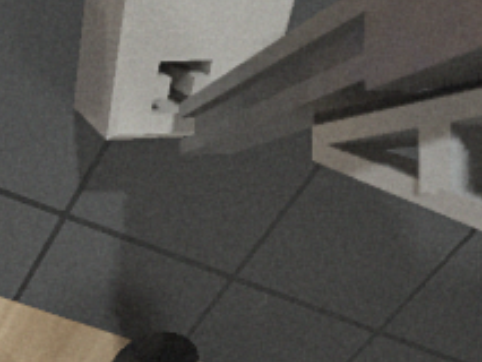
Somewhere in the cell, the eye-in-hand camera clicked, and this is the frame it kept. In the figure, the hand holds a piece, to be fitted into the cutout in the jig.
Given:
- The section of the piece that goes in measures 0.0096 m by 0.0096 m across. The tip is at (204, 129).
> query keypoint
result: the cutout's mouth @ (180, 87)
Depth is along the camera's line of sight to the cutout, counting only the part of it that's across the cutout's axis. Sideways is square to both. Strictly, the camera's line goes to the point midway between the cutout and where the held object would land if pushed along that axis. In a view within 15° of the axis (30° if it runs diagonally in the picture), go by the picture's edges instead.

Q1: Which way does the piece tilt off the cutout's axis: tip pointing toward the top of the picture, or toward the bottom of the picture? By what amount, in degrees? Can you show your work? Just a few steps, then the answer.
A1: Tip at (204, 129)
50 mm back along its center line: (397, 37)
If it were straight, that would be at (409, 262)
The difference has a component of 191.4 px toward the top of the picture
At about 10.63 px/mm, that's 191.4 / 10.63 = 18.0 mm
Its tail end leans asin(18.0 / 50) = 21° that way, so its tip points toward the bottom of the picture
Answer: 21° down
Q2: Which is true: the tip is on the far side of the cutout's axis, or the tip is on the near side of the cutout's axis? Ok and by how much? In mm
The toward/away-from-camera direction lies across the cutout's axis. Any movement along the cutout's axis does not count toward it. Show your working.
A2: Tip at (204, 129), cutout at (180, 87)
Gap along the axis ≈ 4.3 mm
Pushed straight in, it lands at (194, 122)
Its miss has a component of 31.6 px to the far side
Scale that way ≈ 4.61 px/mm
Offset = 31.6 / 4.61 = 6.9 mm
Answer: 6.9 mm to the far side
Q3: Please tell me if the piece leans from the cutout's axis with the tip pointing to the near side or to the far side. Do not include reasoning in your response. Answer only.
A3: Far side
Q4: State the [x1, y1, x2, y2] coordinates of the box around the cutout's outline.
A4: [151, 59, 211, 114]
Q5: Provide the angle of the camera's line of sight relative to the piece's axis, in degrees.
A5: 23
